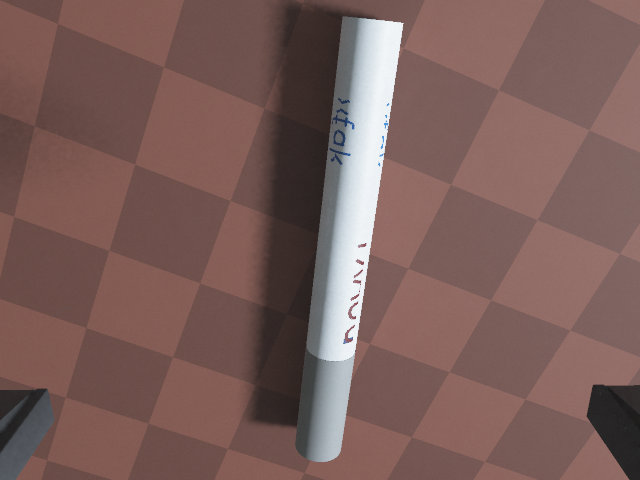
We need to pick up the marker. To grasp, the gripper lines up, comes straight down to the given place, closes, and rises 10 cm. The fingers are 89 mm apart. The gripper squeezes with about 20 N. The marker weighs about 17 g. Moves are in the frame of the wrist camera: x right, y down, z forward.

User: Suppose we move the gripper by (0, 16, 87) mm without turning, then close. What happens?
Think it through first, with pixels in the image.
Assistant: Open fingertips: (180, 373) and (458, 371)
Their height above the table: 14 mm
Way in: clear.
The fingers overlap it by 2 mm from their tips.
They meet a corner or a slope.
That's too steep for friction to hold.
Answer: It slips out of the fingers as they lift.

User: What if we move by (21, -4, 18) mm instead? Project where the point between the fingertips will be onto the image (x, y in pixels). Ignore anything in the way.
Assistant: (428, 356)

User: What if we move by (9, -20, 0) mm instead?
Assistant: (372, 282)

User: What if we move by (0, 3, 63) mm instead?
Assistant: (320, 346)

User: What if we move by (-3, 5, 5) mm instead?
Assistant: (302, 419)

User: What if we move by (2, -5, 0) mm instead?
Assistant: (334, 374)

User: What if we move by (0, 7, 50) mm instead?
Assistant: (320, 374)

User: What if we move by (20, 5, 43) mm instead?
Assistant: (404, 370)

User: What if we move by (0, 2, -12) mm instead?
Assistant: (320, 437)
